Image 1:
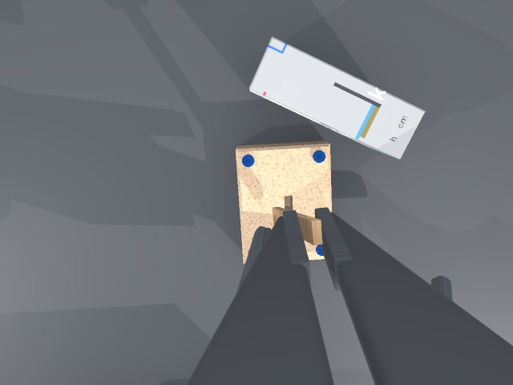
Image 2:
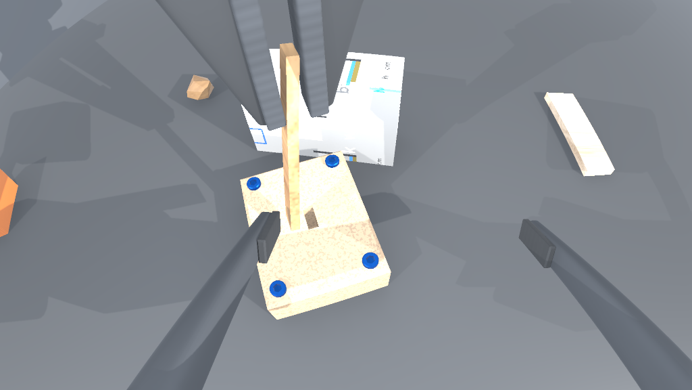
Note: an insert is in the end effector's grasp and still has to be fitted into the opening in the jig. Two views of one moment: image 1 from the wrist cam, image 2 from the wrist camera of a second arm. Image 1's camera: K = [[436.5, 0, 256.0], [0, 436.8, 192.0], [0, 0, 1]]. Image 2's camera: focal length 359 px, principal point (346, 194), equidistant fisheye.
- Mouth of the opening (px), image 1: (288, 204)
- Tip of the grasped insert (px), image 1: (276, 215)
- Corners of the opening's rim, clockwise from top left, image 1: (284, 196), (292, 195), (293, 213), (284, 213)
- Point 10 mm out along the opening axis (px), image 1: (290, 209)
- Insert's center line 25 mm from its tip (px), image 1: (289, 221)
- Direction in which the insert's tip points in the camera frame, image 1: [-0.17, -0.04, 0.99]
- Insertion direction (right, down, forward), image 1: [0.00, -0.20, 0.98]
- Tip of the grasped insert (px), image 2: (292, 221)
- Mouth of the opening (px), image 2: (310, 218)
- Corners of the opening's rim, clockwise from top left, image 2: (302, 210), (312, 207), (318, 226), (308, 229)
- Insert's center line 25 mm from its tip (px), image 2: (290, 166)
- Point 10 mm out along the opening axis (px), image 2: (307, 204)
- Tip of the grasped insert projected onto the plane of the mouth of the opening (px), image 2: (295, 230)
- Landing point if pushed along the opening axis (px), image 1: (275, 211)
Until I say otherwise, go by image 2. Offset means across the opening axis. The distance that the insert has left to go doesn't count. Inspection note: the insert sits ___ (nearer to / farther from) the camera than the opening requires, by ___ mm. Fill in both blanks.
Nearer to, 3 mm
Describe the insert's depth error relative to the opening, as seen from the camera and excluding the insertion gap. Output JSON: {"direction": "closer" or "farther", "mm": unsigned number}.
{"direction": "closer", "mm": 3}
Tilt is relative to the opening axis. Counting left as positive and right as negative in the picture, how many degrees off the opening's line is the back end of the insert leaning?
-10°
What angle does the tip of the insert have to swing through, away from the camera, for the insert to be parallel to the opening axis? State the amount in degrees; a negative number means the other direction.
9
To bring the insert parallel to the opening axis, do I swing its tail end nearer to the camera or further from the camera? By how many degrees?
9° nearer
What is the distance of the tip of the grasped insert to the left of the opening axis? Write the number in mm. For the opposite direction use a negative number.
6
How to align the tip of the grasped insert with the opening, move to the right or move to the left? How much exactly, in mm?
6 mm right
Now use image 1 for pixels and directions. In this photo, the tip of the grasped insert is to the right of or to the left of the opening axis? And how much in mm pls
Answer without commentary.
6 mm left
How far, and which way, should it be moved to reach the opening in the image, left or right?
6 mm right
